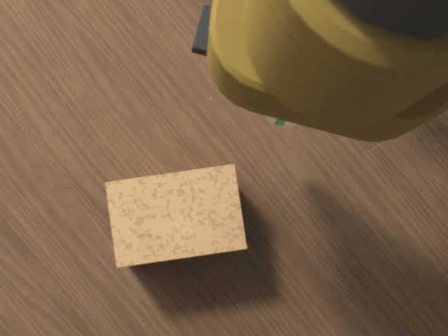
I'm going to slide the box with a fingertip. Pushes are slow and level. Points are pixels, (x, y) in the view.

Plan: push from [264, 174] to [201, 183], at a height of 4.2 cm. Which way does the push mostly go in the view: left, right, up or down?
left

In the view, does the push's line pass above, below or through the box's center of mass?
Above it

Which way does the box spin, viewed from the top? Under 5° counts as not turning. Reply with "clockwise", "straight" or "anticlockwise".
anticlockwise
